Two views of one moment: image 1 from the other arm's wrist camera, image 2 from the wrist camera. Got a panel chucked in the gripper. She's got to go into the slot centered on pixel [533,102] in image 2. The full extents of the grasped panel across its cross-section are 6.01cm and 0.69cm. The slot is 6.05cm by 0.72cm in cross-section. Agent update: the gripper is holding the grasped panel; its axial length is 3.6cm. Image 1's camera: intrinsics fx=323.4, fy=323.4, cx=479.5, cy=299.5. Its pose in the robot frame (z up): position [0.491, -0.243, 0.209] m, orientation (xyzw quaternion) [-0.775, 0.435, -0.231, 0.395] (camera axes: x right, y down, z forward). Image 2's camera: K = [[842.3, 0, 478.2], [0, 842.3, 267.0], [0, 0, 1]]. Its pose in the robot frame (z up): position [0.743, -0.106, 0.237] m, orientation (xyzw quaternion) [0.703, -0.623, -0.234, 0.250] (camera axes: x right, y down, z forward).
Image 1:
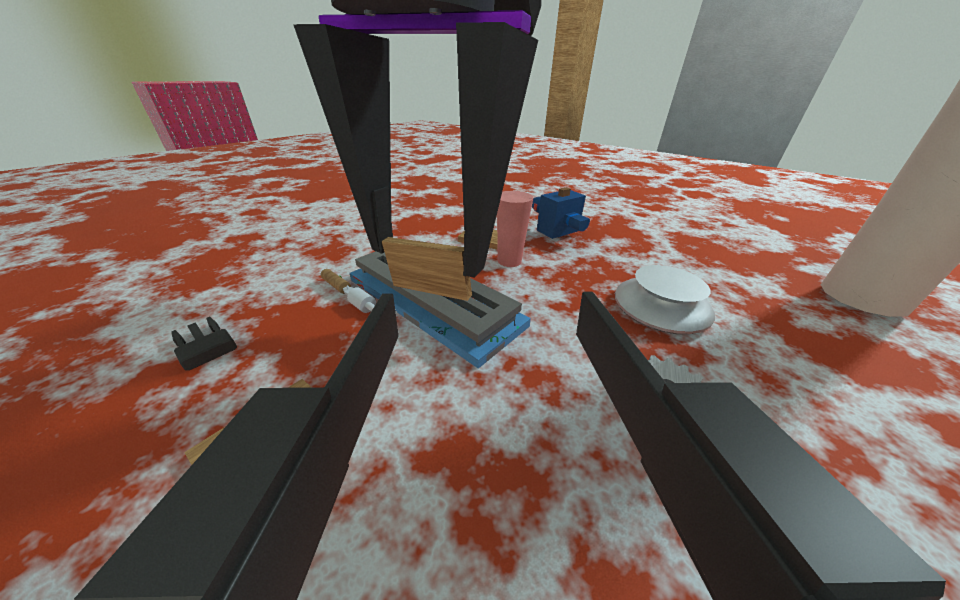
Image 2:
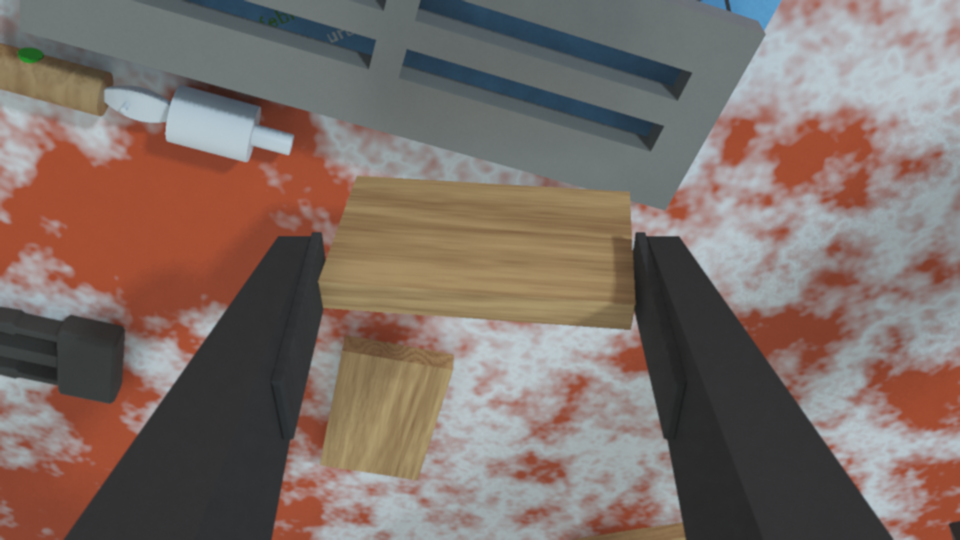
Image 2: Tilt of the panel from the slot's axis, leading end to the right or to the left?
Right
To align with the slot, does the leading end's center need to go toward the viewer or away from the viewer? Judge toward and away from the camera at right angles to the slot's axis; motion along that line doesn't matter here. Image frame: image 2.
Toward
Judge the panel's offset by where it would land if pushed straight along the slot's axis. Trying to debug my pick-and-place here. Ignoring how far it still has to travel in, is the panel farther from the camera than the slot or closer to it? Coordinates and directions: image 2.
Farther
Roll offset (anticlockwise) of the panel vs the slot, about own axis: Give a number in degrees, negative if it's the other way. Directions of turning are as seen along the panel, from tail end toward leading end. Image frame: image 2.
18
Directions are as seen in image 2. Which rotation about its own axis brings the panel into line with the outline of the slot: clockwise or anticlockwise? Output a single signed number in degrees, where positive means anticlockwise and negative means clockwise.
-18
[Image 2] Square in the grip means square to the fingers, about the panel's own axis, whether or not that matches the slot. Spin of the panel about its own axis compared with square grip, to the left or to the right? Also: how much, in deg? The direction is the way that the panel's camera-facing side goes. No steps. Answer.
0°
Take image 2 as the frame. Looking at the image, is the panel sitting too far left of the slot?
Yes
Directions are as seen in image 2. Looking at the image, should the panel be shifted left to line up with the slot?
No
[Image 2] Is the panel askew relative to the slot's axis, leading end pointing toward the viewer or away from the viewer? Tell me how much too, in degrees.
1° toward
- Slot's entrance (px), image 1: (454, 298)
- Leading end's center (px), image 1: (431, 290)
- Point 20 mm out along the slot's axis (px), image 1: (453, 276)
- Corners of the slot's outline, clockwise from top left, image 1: (424, 285), (431, 282), (487, 313), (480, 318)
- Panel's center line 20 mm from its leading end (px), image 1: (426, 265)
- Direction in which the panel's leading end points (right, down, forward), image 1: [0.08, 0.82, 0.57]
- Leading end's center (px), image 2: (491, 195)
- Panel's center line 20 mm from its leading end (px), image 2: (482, 254)
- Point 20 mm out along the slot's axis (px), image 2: (537, 150)
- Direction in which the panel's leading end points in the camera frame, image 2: [0.10, -0.66, 0.74]
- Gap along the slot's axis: 14.2 mm
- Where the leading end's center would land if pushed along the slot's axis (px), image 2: (491, 160)
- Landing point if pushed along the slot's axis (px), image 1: (432, 306)
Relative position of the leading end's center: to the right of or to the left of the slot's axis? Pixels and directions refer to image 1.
Left
